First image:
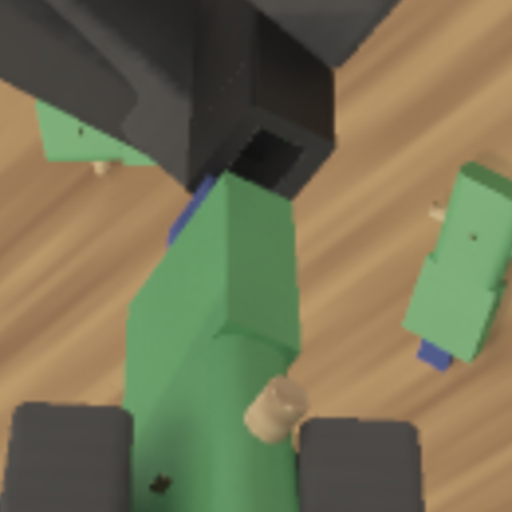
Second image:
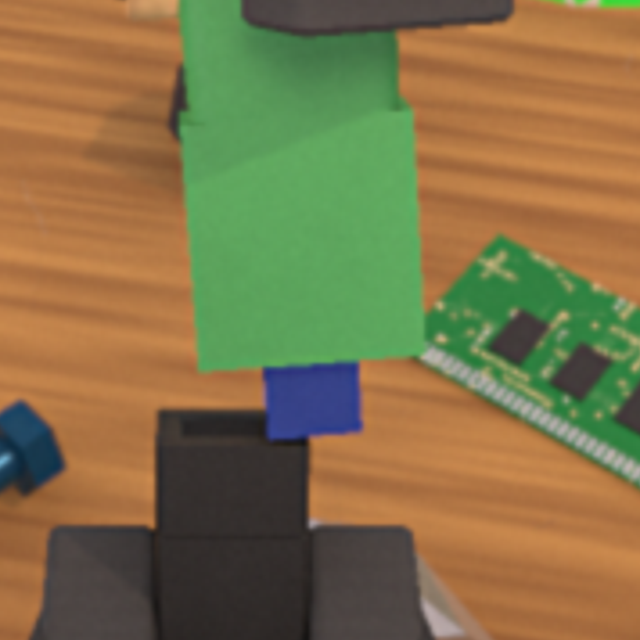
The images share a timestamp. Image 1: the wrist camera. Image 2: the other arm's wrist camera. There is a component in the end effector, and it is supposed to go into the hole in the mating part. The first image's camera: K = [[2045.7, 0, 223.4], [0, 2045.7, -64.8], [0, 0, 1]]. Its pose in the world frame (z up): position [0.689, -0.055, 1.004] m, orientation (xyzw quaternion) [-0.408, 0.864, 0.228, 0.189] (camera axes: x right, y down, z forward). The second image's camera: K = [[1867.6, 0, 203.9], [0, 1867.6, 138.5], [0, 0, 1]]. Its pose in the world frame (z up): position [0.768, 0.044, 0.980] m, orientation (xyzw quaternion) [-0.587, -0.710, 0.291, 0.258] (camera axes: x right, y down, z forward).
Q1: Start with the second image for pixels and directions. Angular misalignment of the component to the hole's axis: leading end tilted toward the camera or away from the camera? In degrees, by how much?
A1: 0 degrees

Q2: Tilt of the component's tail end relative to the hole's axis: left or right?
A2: Left

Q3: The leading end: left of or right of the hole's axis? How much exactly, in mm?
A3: 5.3 mm right

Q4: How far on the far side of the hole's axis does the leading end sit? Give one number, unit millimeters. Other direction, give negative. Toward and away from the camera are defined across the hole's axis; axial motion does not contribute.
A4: -1.0

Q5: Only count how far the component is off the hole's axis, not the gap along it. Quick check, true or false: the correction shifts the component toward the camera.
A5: False

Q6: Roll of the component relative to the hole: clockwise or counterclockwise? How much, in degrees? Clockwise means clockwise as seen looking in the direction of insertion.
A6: 1 degree counterclockwise

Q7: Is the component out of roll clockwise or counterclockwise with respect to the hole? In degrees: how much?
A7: 1 degree counterclockwise
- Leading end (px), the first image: (208, 210)
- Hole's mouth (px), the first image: (260, 168)
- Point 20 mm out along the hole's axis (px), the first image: (256, 369)
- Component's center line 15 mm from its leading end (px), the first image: (209, 348)
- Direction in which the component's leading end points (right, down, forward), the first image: [-0.01, -0.51, 0.86]
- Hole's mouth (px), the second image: (231, 426)
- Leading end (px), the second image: (313, 427)
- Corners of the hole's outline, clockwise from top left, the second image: (183, 416), (279, 416), (281, 436), (182, 436)
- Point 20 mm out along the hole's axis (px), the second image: (232, 122)
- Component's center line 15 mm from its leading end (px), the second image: (299, 199)
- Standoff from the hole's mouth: 0.4 mm
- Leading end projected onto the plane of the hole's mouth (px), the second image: (313, 432)
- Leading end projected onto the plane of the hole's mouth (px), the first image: (209, 207)

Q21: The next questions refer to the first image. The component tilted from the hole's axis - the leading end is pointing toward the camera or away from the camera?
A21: Away

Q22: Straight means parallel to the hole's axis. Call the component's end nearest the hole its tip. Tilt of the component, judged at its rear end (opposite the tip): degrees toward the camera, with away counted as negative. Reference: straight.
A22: 4°

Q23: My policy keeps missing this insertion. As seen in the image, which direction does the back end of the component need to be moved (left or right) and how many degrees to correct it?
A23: Left, 2 degrees

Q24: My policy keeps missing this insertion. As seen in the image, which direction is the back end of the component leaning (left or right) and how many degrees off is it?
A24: Right, 2 degrees
